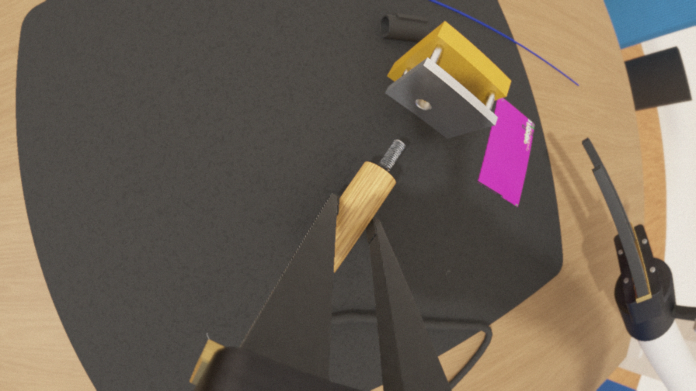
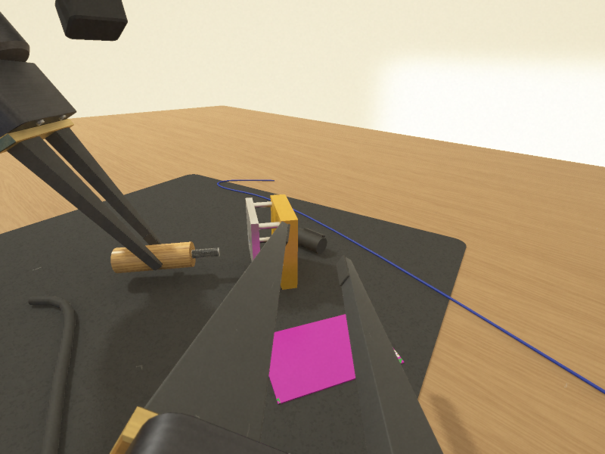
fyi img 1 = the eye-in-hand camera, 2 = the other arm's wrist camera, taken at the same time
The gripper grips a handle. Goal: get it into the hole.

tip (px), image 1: (400, 143)
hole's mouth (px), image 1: (423, 104)
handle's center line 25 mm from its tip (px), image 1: (377, 176)
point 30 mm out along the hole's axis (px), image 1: (403, 144)
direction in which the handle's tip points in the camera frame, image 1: [0.56, -0.81, 0.14]
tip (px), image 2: (219, 251)
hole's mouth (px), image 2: (249, 239)
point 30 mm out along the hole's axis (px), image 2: (214, 243)
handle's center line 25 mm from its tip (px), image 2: (189, 254)
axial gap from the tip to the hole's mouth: 26.8 mm
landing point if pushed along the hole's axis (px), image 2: (250, 248)
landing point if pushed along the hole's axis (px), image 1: (417, 109)
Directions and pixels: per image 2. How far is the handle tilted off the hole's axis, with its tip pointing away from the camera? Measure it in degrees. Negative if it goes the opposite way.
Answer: -7
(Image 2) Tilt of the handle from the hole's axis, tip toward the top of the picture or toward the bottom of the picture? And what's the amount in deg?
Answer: 1 deg down
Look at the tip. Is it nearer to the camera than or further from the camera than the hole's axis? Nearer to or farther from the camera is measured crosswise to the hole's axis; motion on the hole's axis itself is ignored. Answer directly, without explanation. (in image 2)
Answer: further
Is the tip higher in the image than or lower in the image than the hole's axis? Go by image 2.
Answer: lower
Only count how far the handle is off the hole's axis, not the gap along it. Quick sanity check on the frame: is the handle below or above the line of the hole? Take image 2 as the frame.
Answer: Below
